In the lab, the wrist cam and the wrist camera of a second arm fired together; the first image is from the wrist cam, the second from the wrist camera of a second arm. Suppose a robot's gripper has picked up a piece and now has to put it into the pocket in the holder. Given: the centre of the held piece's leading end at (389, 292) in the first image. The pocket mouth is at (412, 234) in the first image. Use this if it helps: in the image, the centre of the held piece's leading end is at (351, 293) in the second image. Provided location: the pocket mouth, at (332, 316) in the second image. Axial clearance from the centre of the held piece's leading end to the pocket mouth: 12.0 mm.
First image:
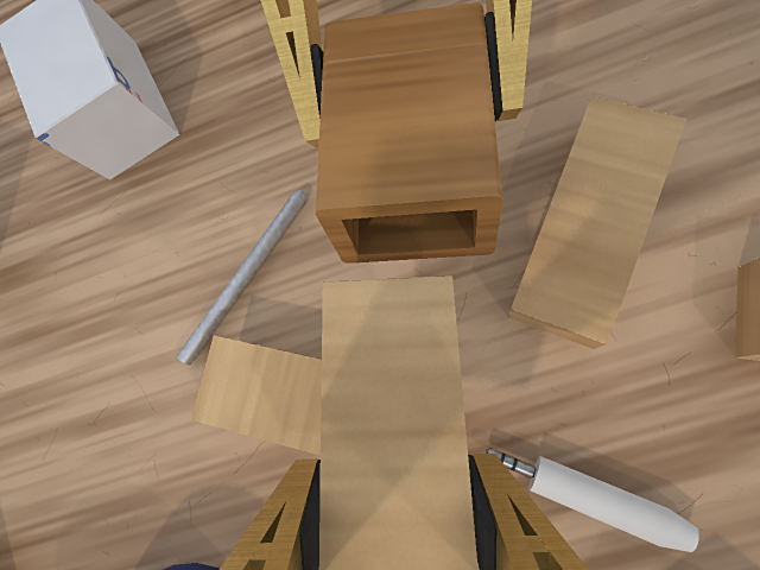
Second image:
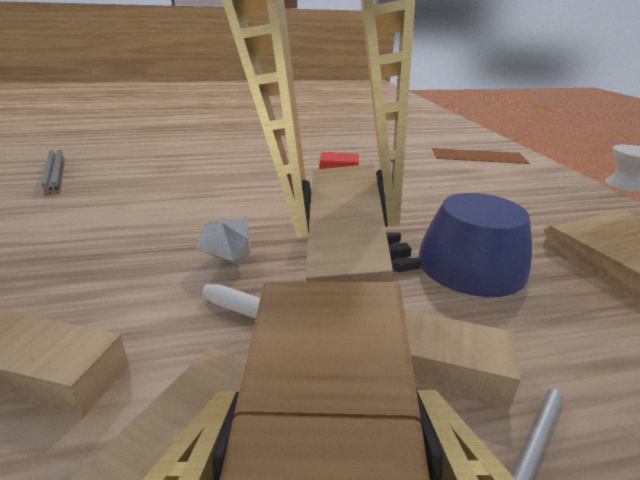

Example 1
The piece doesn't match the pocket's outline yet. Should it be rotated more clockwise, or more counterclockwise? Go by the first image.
It should be rotated more counterclockwise.
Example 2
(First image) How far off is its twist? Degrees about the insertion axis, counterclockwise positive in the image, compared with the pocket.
-5
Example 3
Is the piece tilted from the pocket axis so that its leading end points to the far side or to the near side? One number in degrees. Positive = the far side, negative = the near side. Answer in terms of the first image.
0
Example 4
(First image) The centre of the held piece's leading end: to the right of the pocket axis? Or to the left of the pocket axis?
Left
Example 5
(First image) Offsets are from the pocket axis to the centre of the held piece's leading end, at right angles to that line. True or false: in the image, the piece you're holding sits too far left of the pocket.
True
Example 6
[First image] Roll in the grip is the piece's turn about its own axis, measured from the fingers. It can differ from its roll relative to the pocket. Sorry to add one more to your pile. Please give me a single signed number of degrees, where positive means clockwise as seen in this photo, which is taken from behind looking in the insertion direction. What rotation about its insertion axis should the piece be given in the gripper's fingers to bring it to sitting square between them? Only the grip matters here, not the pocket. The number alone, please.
2
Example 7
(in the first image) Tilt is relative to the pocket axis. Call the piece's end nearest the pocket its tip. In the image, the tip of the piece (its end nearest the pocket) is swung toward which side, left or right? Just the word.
left
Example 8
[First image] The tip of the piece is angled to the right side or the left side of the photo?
It is angled to the left side.
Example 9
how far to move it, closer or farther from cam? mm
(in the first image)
closer, 3.6 mm
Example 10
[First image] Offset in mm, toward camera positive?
-3.6 mm
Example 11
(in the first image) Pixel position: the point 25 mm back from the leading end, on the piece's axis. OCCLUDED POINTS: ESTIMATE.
(393, 411)
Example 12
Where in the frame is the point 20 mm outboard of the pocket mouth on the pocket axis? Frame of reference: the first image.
(414, 323)
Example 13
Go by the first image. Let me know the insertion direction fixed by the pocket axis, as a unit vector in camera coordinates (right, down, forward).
[0.00, -0.94, 0.35]
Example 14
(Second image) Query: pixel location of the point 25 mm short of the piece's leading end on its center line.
(348, 243)
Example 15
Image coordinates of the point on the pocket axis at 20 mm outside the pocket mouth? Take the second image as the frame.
(333, 269)
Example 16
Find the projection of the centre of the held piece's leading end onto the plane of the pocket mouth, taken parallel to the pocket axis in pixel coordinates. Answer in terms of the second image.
(351, 323)
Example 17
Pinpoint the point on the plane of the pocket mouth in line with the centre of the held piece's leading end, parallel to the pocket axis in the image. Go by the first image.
(388, 242)
